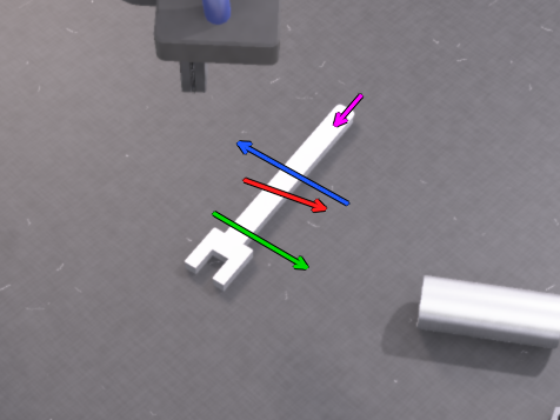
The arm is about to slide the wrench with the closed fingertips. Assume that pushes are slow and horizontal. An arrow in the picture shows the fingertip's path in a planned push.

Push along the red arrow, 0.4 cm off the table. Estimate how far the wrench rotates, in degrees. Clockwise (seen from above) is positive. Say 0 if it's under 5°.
20
